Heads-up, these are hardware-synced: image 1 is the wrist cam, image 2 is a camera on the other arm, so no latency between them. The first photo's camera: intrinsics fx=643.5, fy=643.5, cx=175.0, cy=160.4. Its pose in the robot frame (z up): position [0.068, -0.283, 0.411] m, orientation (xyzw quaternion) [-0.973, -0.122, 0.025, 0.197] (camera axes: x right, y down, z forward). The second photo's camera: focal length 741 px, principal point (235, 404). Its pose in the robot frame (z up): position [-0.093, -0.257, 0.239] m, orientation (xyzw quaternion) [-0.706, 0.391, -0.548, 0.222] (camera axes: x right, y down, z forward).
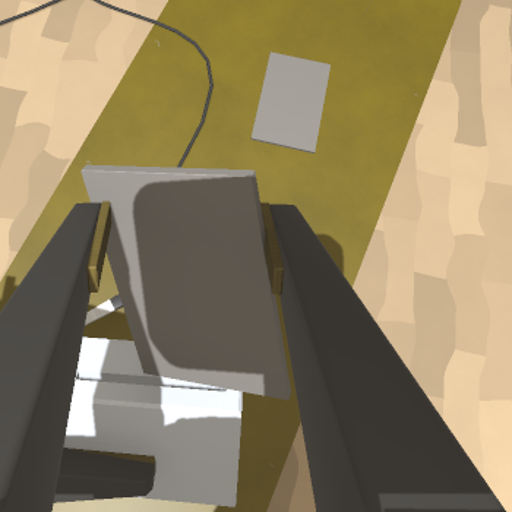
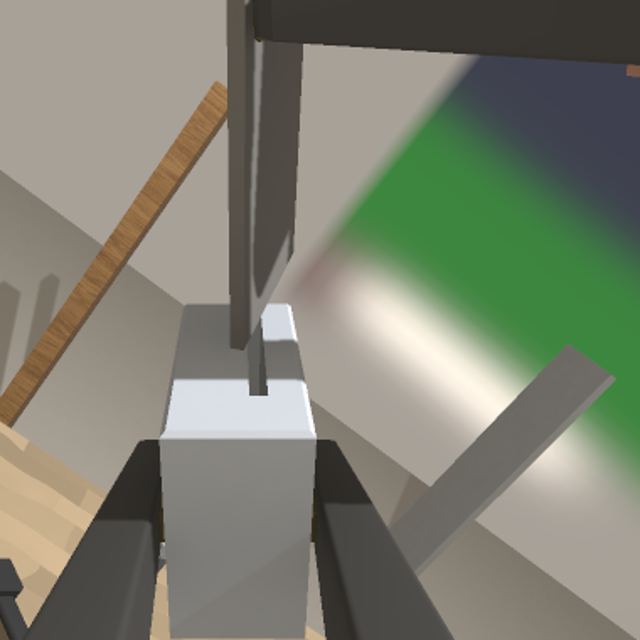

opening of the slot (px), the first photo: (150, 381)
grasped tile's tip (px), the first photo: (214, 382)
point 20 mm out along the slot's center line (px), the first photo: (149, 333)
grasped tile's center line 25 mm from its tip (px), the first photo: (199, 319)
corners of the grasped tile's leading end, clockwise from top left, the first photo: (147, 366), (291, 392), (288, 400), (143, 373)
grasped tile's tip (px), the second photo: (264, 296)
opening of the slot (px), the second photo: (255, 346)
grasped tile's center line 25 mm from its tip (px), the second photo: (267, 191)
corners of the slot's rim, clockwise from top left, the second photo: (246, 309), (260, 309), (268, 396), (249, 396)
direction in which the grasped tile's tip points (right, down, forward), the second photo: [0.00, 0.79, 0.62]
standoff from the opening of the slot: 4.4 mm
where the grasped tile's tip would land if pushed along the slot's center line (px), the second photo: (264, 314)
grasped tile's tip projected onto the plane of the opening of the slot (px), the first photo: (213, 392)
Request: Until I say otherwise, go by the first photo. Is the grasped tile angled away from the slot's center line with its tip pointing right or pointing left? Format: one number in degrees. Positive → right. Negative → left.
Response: 11
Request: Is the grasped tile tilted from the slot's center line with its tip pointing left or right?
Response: right
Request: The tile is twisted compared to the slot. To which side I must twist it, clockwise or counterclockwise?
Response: Counterclockwise
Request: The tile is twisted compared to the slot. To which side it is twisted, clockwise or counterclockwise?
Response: Clockwise
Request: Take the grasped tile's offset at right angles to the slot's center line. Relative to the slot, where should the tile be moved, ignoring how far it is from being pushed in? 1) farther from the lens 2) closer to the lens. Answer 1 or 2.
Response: 1
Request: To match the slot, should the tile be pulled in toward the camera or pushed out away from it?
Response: Pushed out
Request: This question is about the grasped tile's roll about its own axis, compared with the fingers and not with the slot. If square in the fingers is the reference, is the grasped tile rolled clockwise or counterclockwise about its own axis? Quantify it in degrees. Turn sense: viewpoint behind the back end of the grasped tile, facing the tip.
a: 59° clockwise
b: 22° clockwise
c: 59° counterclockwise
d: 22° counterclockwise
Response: b
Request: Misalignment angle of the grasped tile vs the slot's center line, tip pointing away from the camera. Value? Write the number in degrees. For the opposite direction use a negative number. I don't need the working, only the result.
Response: -1
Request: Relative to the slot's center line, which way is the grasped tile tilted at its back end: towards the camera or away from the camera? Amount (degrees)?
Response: 1° away
